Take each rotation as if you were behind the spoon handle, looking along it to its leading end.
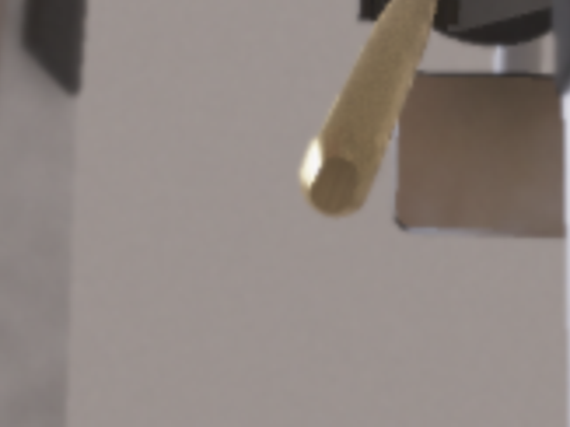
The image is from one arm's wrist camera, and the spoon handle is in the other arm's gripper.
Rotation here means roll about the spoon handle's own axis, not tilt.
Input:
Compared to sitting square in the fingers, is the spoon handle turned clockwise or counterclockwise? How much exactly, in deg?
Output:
Counterclockwise, 20 deg

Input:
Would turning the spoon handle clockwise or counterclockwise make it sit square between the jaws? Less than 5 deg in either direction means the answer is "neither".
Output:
Clockwise
